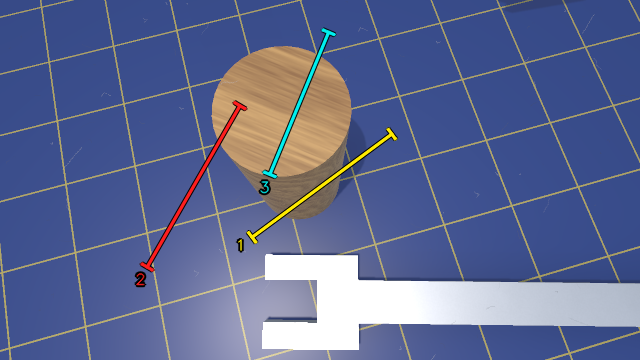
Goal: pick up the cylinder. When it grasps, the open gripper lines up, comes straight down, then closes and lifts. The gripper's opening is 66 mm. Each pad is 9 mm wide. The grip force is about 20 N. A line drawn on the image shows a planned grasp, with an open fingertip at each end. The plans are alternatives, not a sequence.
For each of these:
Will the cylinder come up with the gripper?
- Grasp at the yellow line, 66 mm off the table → No
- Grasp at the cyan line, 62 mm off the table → No
